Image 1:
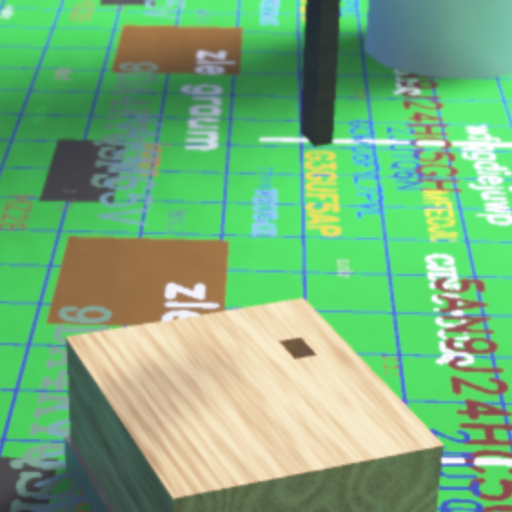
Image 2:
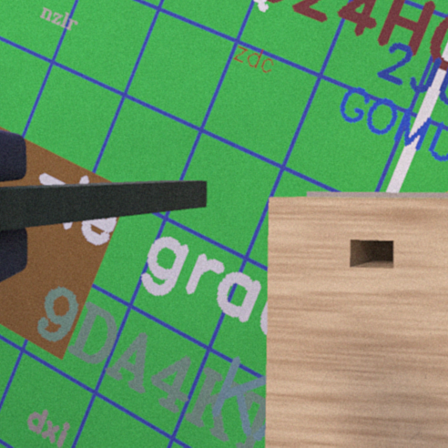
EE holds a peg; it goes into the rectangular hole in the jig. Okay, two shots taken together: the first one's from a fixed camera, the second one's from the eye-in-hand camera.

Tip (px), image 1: (316, 138)
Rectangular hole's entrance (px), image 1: (297, 348)
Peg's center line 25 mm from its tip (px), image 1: (321, 24)
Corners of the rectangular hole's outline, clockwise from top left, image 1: (278, 341), (301, 337), (317, 355), (294, 359)
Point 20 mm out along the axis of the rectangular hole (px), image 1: (301, 262)
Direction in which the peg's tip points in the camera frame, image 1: [-0.01, 0.80, 0.60]
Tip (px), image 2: (184, 193)
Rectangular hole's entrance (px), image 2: (371, 253)
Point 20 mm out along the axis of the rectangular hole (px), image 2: (339, 261)
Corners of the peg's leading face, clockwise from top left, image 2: (162, 180), (207, 180), (206, 207), (162, 206)
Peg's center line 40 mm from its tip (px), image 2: (48, 203)
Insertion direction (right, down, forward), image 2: [0.30, 0.09, 0.95]
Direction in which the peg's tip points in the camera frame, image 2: [0.24, 0.06, 0.97]
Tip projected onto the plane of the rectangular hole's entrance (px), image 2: (273, 193)
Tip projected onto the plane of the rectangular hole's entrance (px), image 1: (308, 299)
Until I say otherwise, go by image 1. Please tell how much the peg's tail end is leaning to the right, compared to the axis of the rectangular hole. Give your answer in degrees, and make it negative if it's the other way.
0.0
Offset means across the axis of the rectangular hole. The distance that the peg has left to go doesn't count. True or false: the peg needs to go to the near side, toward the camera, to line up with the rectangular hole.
True
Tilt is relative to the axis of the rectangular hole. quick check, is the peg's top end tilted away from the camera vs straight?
no
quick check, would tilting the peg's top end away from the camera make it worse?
no
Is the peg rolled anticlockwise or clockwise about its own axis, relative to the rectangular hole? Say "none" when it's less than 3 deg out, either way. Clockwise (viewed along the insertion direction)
none
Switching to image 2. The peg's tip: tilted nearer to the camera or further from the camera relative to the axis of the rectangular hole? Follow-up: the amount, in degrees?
Further, 3.3 deg
